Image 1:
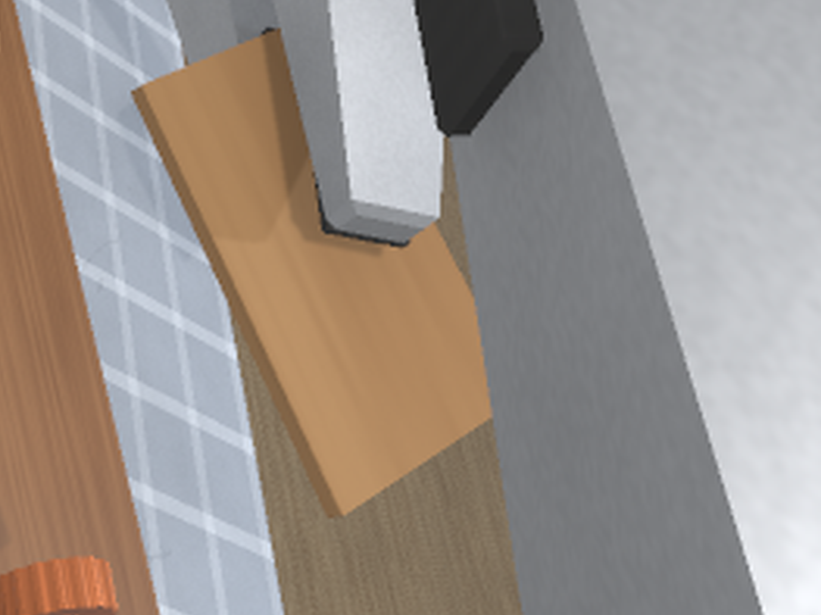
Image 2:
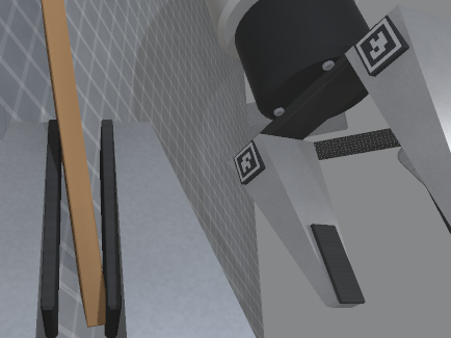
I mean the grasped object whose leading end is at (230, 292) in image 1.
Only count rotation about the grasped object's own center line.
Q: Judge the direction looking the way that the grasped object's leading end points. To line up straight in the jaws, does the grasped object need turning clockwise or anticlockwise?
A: clockwise
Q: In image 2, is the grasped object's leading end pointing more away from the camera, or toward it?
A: away
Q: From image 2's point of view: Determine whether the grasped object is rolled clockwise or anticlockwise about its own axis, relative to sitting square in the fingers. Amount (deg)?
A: anticlockwise, 8°
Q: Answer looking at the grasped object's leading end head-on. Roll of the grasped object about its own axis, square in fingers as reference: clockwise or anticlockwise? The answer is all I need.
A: clockwise
